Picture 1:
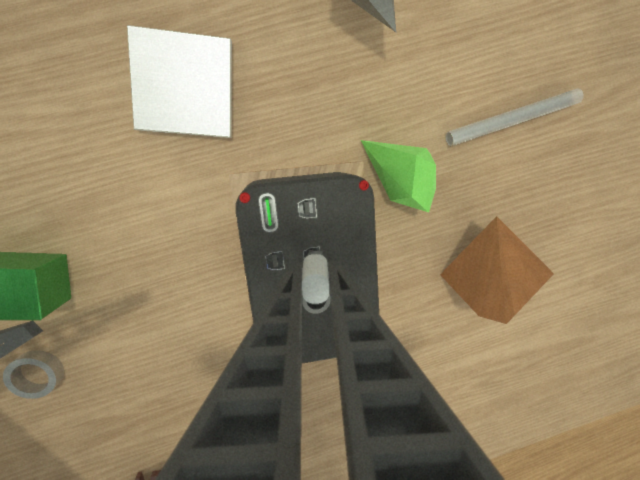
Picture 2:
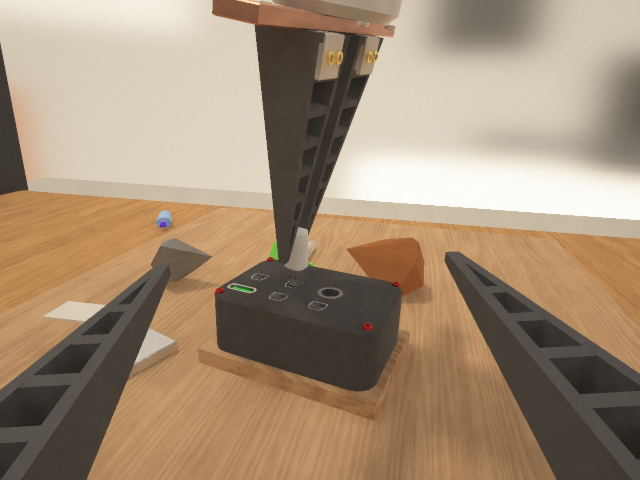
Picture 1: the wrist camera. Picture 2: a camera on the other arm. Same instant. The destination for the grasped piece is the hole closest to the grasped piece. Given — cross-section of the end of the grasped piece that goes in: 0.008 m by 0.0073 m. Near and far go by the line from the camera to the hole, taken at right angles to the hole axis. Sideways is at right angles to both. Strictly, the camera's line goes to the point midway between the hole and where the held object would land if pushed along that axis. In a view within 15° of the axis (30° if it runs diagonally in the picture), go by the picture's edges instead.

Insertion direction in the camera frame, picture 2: [-0.03, 0.95, 0.31]
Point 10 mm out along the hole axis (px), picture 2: (293, 269)
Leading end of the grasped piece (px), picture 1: (315, 258)
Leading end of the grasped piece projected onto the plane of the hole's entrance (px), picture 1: (315, 258)
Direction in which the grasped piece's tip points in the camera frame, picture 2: [-0.03, 0.90, 0.44]
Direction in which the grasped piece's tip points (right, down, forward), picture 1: [-0.03, -0.32, 0.95]
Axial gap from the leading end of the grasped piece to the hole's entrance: 0.1 cm
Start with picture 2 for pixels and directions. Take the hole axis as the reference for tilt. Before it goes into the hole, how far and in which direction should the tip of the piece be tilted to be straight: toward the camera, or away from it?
8.1° toward the camera
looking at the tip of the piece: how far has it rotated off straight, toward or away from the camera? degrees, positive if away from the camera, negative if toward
+8.1°
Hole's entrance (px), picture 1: (312, 256)
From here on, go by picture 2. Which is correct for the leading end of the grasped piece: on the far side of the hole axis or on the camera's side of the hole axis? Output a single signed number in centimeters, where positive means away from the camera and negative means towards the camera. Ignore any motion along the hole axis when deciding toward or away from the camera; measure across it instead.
0.1
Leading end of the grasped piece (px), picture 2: (296, 283)
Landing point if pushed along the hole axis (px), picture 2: (296, 284)
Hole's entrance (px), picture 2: (293, 284)
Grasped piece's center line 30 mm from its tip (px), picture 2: (296, 238)
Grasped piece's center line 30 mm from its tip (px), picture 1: (315, 284)
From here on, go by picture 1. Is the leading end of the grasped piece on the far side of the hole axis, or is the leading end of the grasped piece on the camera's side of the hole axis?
Far side
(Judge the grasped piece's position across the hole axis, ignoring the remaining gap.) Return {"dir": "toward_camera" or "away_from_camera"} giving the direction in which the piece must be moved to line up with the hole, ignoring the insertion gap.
{"dir": "toward_camera"}
